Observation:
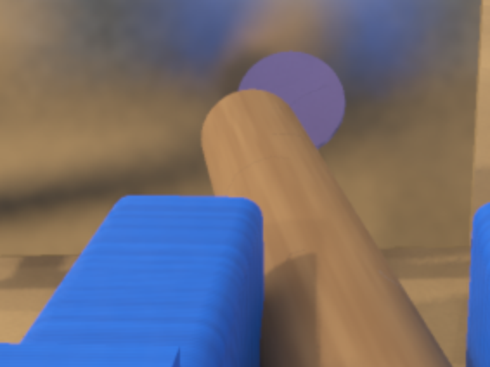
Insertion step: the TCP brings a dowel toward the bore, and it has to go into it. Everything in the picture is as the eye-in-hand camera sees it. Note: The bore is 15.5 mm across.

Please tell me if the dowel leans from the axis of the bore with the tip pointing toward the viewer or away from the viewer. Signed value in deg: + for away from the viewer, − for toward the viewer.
+0.5
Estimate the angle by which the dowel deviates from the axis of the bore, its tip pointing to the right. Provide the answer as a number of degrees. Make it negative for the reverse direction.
-8.7
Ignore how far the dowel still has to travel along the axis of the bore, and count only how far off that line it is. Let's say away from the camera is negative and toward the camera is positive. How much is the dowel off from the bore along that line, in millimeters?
-0.6 mm
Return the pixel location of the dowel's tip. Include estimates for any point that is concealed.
(250, 135)
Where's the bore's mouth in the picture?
(291, 104)
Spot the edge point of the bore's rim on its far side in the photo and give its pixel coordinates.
(289, 156)
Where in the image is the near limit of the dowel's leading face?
(250, 94)
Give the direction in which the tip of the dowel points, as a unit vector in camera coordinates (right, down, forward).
[-0.24, -0.28, 0.93]
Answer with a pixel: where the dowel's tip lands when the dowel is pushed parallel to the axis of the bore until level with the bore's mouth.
(252, 108)
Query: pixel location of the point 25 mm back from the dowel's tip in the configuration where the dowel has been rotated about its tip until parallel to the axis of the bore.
(243, 207)
